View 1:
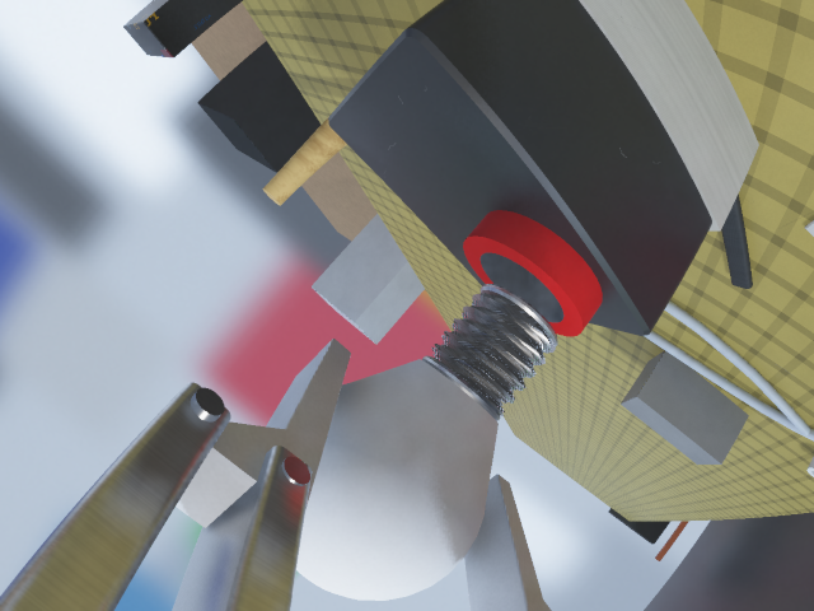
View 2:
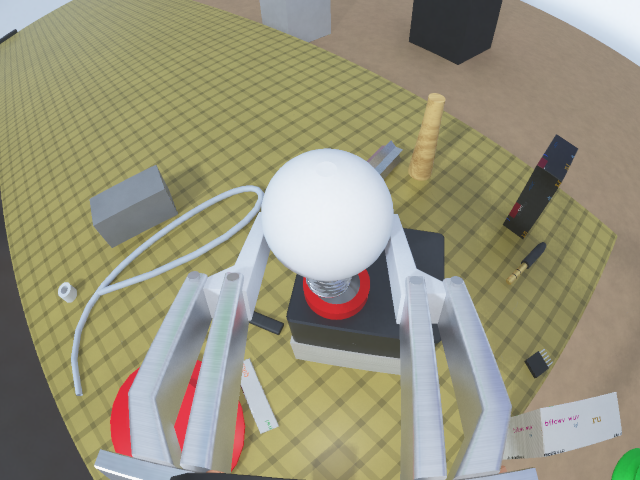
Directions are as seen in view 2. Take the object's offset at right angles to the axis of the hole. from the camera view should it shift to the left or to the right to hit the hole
to the right
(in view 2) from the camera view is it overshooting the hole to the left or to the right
to the left
